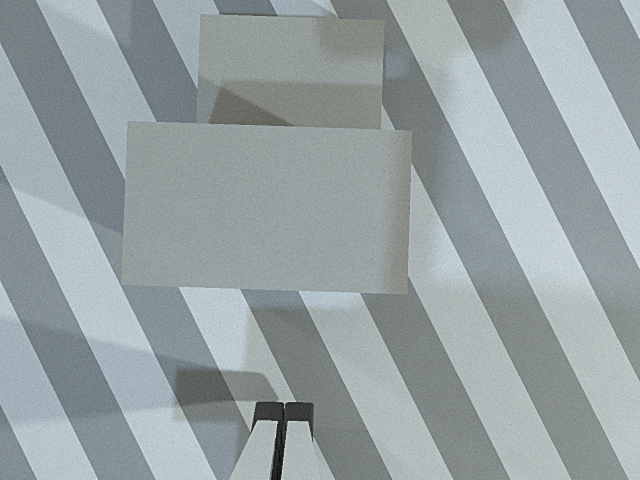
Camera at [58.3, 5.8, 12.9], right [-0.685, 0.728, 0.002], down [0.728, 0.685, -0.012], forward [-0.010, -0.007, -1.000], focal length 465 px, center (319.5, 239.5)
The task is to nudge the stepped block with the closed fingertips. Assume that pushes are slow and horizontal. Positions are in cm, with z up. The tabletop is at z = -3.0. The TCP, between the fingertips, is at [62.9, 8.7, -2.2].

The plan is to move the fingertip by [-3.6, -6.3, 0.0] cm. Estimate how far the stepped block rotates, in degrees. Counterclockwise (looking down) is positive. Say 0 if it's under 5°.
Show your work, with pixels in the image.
The push goes from [285, 410] to [220, 194].
In the image, it goes mostly up.
The center of mass is at [283, 184]. Projected to the push's height, it's at [288, 191].
The push's line passes left of the center of mass.
Pushing up, left of the center of mass, turns it clockwise.
Answer: -26

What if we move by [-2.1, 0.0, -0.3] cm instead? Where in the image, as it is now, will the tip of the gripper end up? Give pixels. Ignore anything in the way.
[329, 360]

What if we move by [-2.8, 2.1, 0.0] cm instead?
[390, 392]
